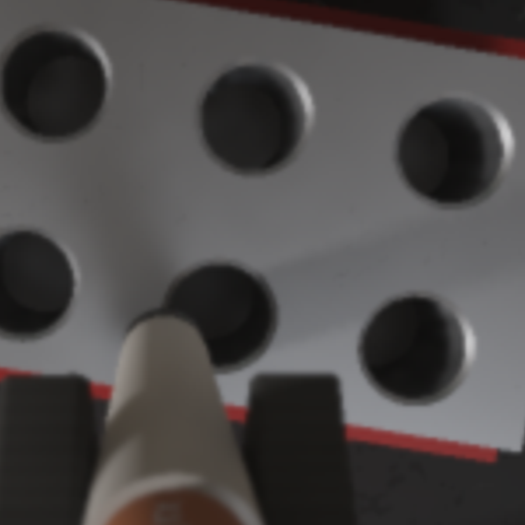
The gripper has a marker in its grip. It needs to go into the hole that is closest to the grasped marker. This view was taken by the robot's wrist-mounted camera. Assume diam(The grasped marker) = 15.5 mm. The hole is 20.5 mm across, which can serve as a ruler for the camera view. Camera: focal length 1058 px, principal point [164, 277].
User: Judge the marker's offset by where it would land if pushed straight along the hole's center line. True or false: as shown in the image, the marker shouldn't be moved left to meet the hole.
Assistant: True

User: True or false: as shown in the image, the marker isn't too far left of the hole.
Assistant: False

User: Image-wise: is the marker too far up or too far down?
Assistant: Too far down

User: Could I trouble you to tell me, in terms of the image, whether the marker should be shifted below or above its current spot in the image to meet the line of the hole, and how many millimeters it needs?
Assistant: Above, 5 mm

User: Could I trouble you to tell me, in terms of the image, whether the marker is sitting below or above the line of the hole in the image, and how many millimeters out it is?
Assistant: Below, 5 mm
